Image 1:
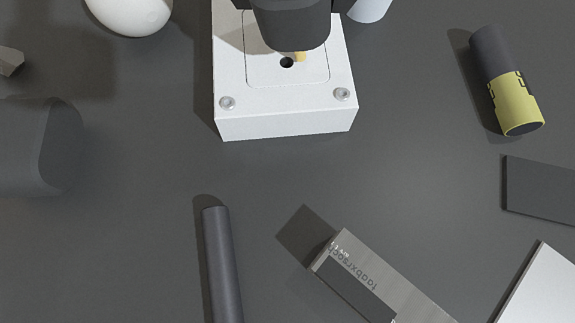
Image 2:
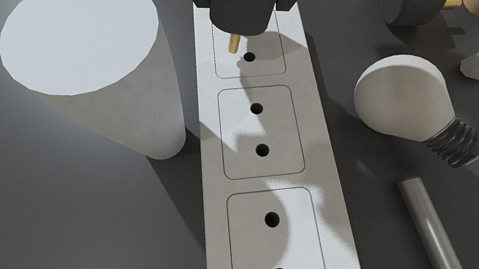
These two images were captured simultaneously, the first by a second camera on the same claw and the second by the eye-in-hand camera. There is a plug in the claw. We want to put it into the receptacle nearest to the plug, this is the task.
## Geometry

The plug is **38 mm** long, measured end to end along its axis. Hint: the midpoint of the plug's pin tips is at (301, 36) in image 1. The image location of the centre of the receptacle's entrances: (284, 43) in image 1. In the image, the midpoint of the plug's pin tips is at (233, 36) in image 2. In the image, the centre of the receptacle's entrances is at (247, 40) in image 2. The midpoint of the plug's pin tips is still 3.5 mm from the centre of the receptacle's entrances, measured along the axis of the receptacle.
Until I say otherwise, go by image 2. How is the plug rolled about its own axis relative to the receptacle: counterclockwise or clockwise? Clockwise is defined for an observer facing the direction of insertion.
Clockwise
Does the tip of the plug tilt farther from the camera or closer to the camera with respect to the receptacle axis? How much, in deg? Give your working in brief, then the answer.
Tip at (233, 36)
10 mm back along its center line: (236, 18)
If it were straight, that would be at (233, 19)
The difference has a component of 2.1 px farther from the camera
At about 1.78 px/mm, that's 2.1 / 1.78 = 1.2 mm
Its back end leans asin(1.2 / 10) = 7° that way, so its tip points closer to the camera
Answer: Closer, 7°
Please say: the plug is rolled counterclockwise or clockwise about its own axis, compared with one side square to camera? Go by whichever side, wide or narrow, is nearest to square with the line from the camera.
Counterclockwise
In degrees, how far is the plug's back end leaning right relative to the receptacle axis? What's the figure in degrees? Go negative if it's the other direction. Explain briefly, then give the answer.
Tip at (233, 36)
10 mm back along its center line: (236, 18)
If it were straight, that would be at (233, 19)
The difference has a component of 3.5 px right
At about 2.3 px/mm, that's 3.5 / 2.3 = 1.5 mm
Its back end leans asin(1.5 / 10) = 9° that way, so its tip points left
Answer: 9
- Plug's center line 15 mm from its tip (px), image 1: (297, 9)
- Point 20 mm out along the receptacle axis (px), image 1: (284, 2)
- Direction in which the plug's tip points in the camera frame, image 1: [0.14, 0.24, 0.96]
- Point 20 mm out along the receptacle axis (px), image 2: (249, 7)
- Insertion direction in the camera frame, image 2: [-0.02, 0.36, 0.93]
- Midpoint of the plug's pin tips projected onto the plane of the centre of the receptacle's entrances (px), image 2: (233, 41)
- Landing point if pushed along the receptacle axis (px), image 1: (300, 42)
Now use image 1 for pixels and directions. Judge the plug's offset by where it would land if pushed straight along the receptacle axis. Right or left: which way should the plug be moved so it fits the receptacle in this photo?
left
